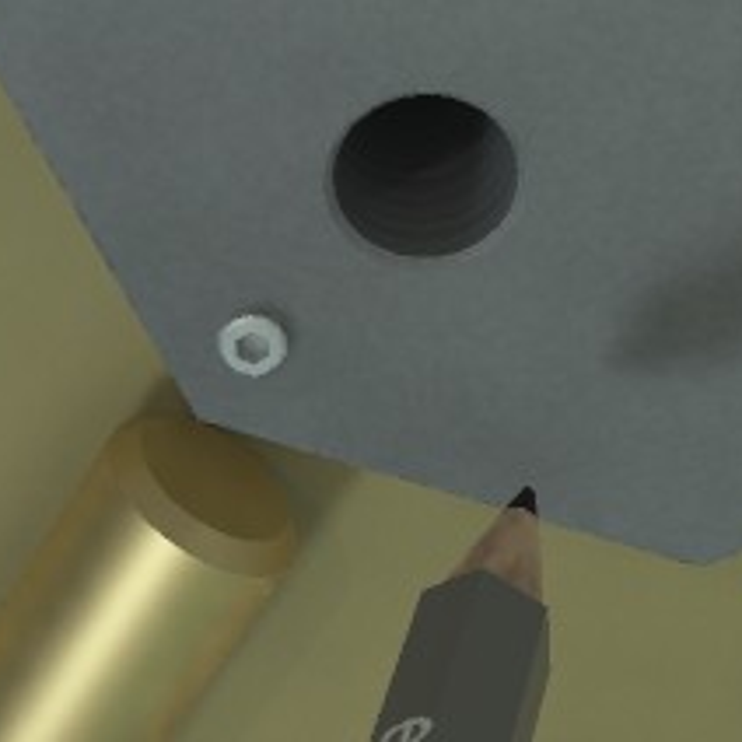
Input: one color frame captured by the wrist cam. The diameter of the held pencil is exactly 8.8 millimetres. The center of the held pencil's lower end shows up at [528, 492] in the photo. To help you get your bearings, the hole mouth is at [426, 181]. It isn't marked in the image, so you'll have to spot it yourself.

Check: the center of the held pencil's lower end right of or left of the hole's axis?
right
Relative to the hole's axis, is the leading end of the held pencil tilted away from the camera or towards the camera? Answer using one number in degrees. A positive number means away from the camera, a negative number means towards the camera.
5
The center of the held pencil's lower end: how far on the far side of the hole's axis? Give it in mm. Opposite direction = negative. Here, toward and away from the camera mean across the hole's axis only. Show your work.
Leading end at [528, 492], hole at [426, 181]
Gap along the axis ≈ 11.2 mm
Pushed straight in, it lands at [508, 395]
Its miss has a component of 223.5 px away from the camera
Scale that way ≈ 12.76 px/mm
Offset = 223.5 / 12.76 = 17.5 mm
Answer: 17.5
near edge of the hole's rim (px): [411, 100]
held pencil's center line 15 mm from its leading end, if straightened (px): [558, 643]
